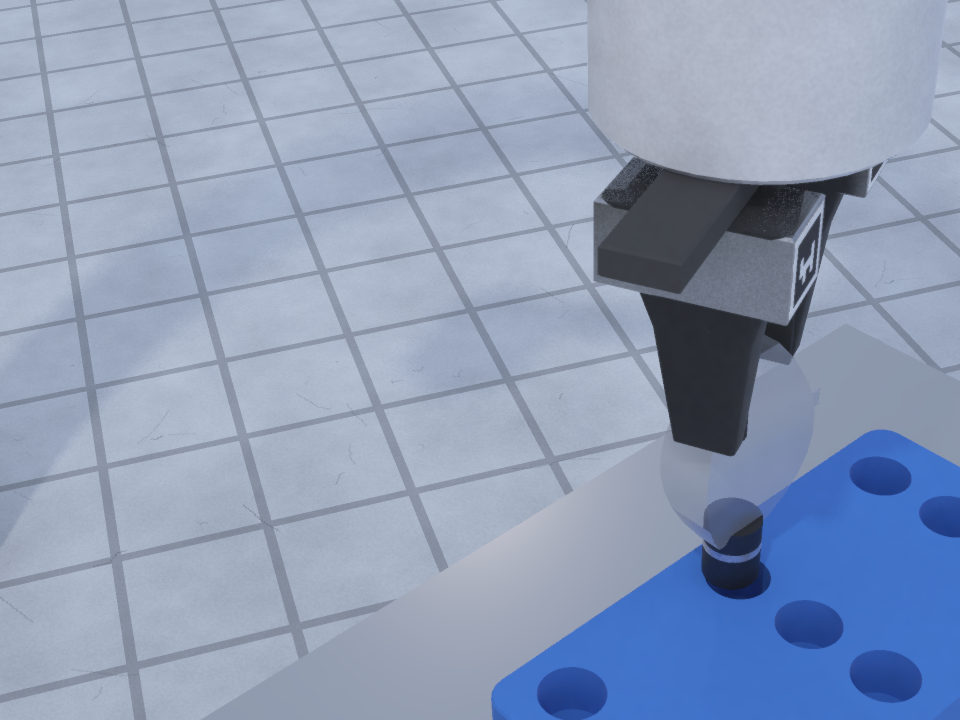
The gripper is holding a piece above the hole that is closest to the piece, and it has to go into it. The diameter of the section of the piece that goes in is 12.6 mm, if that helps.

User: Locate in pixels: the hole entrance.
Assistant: (737, 576)

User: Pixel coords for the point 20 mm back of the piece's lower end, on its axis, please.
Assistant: (734, 501)

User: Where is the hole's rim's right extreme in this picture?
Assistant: (770, 579)

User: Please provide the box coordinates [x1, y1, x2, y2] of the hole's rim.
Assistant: [704, 554, 770, 599]

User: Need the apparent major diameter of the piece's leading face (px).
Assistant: 55

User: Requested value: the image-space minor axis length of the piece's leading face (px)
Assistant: 37

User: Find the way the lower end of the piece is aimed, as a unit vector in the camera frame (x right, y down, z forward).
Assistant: [0.05, 0.81, 0.58]

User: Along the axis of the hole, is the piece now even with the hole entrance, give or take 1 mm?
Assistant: Yes

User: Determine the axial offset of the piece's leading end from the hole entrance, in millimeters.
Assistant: 0

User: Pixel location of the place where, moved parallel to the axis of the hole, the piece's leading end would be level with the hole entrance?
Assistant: (729, 572)

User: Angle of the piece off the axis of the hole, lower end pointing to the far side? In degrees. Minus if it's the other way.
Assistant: 0

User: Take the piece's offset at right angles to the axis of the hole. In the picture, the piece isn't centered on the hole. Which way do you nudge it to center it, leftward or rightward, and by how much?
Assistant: Rightward, 2 mm

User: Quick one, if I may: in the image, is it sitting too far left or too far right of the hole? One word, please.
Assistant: left

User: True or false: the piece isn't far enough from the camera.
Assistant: False

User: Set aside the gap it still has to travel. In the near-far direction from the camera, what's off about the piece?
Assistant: It's too far from the camera.
